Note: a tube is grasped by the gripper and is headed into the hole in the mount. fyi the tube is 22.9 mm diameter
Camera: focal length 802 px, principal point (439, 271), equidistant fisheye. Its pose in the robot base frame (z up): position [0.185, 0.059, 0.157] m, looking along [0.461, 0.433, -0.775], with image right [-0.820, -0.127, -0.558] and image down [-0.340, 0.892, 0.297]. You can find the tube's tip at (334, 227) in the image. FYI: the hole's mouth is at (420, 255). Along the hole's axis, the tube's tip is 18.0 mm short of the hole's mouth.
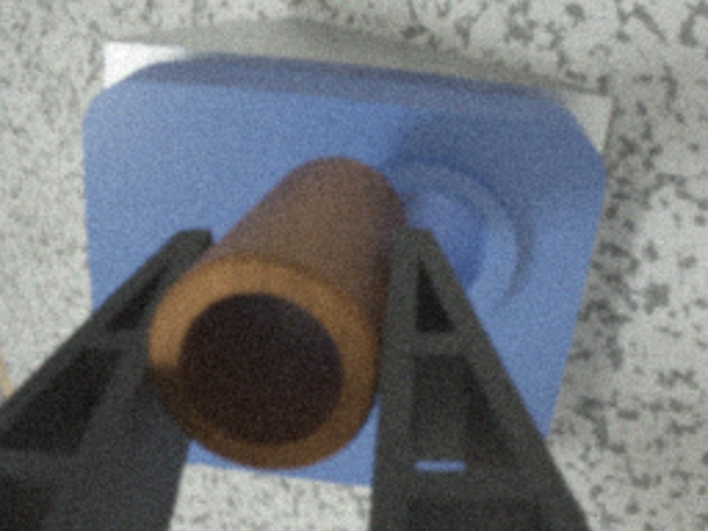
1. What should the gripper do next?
Swing the tube's tail end 8° away from the viewer, pivoting on its tip. Move the tube 15.1 mm to the right and 10.7 mm away from the viewer. Then push it straight in.
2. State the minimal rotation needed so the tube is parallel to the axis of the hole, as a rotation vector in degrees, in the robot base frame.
[-7, -1, -5]
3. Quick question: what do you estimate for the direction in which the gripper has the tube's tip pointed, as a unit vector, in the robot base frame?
[0.54, 0.14, -0.83]
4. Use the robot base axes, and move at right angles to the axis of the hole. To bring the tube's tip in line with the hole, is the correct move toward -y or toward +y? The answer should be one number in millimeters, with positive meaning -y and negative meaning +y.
-11.5
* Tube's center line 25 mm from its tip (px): (309, 276)
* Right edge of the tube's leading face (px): (406, 240)
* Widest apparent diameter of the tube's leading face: 144 px
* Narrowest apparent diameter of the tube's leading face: 138 px
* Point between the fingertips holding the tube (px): (306, 271)
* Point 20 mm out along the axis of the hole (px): (417, 307)
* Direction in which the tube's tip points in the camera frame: [0.01, -0.30, 0.95]
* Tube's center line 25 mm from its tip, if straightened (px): (312, 302)
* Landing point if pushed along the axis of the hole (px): (346, 188)
